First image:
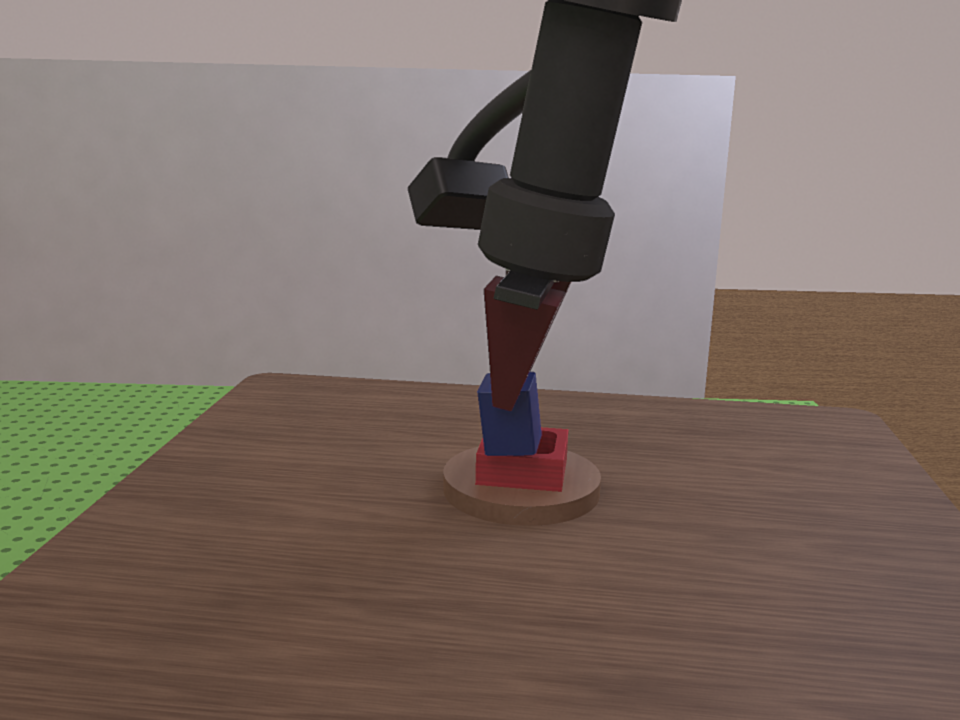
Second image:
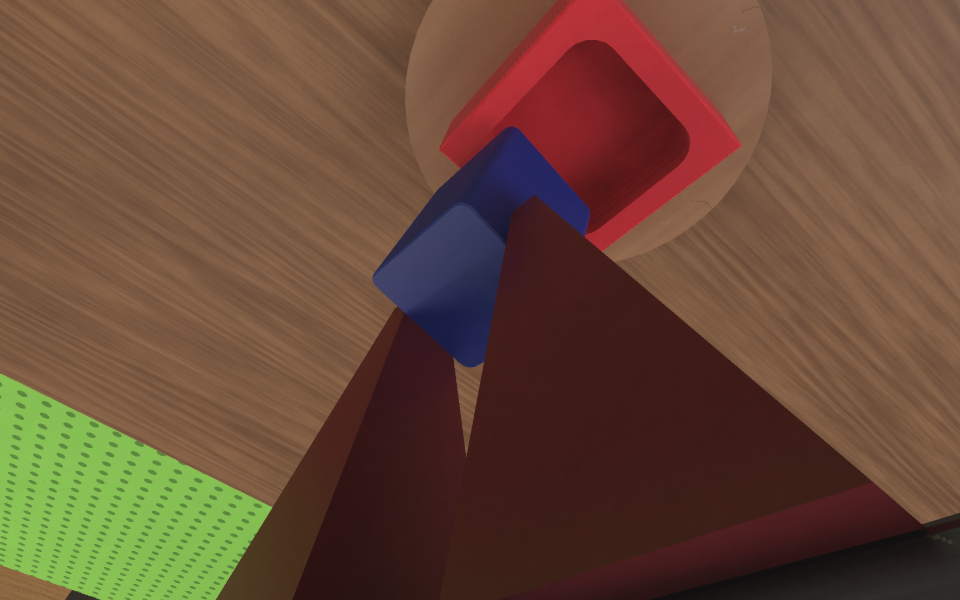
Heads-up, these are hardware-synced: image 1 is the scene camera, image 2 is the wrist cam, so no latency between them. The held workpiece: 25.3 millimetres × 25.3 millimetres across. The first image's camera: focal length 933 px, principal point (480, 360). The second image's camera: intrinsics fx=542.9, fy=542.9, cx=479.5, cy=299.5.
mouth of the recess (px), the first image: (523, 440)
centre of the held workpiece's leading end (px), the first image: (513, 444)
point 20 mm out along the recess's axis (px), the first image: (525, 403)
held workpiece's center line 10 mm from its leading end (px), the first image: (511, 426)
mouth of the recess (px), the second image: (584, 148)
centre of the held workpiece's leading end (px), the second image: (510, 204)
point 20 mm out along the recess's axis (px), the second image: (587, 194)
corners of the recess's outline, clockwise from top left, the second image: (591, 24), (702, 146), (579, 244), (473, 149)
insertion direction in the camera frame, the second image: [0.12, -0.62, 0.78]
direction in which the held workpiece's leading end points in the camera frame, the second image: [0.27, -0.59, 0.77]
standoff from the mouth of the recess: 5 mm
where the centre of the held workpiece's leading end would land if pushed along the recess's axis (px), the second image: (512, 194)
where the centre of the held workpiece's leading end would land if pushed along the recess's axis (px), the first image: (513, 453)
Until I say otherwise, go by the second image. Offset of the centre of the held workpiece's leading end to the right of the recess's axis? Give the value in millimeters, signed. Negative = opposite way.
-15
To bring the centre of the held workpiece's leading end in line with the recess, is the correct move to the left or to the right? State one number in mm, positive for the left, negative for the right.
-15
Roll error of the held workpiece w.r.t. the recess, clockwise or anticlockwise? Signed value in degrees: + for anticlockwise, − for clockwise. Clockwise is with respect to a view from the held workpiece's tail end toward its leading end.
-2.9
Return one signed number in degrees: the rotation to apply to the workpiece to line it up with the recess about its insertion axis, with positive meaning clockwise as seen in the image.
-2.9
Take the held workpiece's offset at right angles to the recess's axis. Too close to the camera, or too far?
Too far.
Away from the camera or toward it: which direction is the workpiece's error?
Away from the camera.
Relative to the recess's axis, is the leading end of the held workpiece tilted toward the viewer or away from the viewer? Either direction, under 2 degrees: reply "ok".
ok
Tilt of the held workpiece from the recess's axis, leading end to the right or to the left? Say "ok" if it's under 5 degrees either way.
right
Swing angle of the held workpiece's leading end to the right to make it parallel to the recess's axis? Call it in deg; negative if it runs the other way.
-8.4
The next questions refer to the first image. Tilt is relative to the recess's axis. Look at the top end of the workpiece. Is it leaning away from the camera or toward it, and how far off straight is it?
Toward the camera, 4.1 degrees
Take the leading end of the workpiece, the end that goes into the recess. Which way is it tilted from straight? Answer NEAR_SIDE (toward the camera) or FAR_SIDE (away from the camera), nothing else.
FAR_SIDE
